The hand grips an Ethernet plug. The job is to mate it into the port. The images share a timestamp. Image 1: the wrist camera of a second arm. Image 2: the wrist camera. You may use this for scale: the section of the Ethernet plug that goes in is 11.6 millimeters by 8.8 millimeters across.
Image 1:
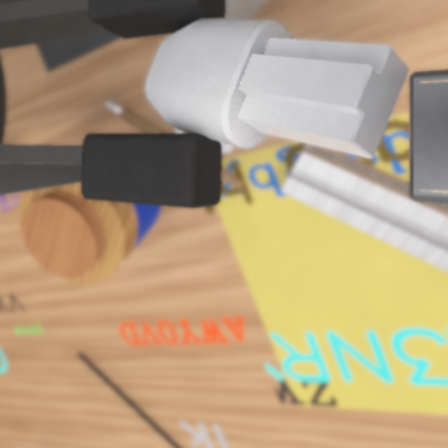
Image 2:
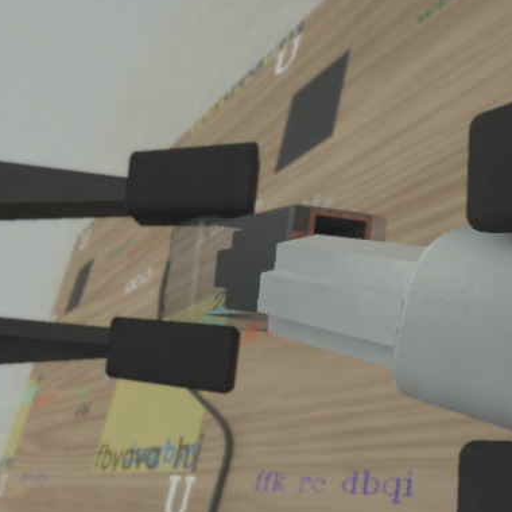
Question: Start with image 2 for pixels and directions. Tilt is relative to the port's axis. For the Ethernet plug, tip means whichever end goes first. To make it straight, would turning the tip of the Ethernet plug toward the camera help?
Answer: No
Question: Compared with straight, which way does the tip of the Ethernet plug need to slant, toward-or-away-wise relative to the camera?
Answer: Away from the camera
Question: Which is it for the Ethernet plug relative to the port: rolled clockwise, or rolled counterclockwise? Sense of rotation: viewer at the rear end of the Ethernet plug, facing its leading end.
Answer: counterclockwise
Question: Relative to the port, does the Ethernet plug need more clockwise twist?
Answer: Yes.
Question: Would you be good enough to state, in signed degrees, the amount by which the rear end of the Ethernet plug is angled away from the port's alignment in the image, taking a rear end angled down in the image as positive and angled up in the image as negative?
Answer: +16°
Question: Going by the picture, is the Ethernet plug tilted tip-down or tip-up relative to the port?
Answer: tip-up
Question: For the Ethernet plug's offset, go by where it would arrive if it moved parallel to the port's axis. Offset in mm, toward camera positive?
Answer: 8.8 mm
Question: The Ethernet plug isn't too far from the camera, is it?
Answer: No, it isn't.
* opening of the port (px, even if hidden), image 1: (414, 136)
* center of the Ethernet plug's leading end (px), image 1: (382, 104)
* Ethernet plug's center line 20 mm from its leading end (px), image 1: (233, 81)
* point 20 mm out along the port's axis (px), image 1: (247, 136)
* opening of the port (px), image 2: (335, 264)
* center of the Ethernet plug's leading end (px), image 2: (289, 283)
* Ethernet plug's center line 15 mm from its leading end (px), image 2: (436, 312)
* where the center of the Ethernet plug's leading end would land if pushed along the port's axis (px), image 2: (275, 284)
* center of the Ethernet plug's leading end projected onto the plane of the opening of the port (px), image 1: (408, 103)
